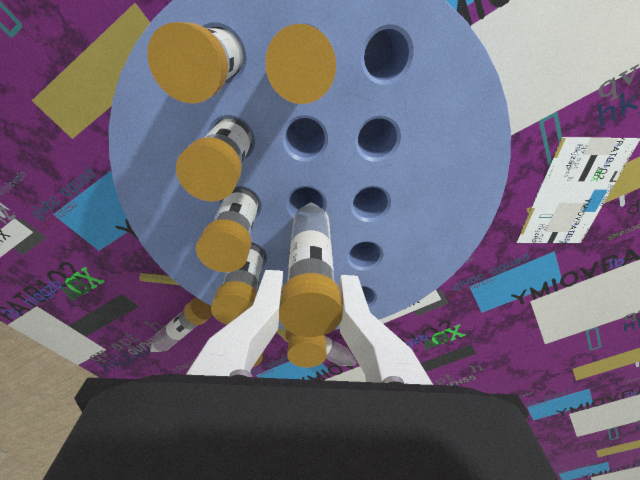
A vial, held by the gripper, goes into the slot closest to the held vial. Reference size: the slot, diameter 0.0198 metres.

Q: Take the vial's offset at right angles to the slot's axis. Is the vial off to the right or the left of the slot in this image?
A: The right

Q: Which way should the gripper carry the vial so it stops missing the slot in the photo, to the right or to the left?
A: It should carry it to the left.

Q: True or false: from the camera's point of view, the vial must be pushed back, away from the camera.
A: False

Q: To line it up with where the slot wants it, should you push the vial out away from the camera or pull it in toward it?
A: Pull in
